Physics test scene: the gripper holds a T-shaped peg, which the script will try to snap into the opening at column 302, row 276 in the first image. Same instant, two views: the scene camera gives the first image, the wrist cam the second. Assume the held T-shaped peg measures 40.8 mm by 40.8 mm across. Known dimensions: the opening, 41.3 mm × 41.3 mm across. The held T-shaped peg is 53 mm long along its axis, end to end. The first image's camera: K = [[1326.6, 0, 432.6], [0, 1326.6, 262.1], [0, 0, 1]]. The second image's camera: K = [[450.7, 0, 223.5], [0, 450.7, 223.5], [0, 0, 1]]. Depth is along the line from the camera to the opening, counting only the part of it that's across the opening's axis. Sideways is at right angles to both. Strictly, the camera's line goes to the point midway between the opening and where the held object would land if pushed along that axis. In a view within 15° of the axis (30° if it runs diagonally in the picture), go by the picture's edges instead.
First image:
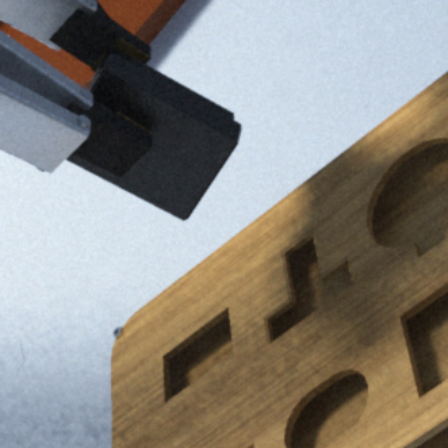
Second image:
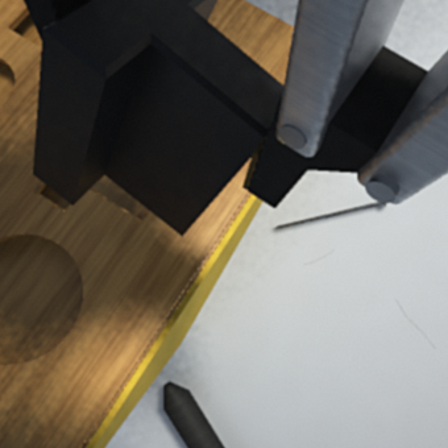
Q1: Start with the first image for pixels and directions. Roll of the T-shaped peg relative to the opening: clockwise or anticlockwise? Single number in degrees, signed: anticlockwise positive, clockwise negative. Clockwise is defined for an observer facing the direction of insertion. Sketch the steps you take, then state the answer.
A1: Across its leading end, its midline runs from (196, 191) to (244, 117)
Matched to the opening, that would run from (196, 192) to (245, 116)
So it's rolled about 2° clockwise
Final answer: -2

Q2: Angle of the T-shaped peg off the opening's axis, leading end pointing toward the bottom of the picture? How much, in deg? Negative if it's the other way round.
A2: -9

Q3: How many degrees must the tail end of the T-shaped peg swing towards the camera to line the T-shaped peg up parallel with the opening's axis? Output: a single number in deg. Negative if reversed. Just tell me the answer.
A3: 20

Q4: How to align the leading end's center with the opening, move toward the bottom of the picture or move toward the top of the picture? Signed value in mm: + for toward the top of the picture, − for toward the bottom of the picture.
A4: -17.8

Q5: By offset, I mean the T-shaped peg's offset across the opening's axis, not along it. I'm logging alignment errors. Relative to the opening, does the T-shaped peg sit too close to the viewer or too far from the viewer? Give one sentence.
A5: It sits too far from the viewer.

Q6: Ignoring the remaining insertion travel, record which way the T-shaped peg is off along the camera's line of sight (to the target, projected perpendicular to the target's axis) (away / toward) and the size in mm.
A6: Away, 21.5 mm

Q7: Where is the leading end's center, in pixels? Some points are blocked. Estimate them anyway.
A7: (220, 155)

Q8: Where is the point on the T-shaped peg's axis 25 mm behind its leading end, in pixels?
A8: (160, 122)

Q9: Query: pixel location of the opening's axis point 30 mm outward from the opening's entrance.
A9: (248, 236)

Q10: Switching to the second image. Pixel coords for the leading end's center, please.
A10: (139, 176)

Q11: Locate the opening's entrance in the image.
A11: (109, 177)

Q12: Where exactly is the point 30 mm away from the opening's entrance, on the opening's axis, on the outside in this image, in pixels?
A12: (91, 143)

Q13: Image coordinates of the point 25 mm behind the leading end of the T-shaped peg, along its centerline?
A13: (163, 129)

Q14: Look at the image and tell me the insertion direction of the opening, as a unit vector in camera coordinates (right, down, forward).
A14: [-0.04, 0.28, 0.96]

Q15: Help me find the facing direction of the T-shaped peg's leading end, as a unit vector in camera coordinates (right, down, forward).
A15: [-0.39, 0.38, 0.84]

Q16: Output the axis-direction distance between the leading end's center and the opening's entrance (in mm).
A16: 48.5

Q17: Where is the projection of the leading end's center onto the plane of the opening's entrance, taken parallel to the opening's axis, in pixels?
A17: (156, 224)

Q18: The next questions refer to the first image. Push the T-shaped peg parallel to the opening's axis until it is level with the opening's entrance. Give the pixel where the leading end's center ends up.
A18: (306, 221)
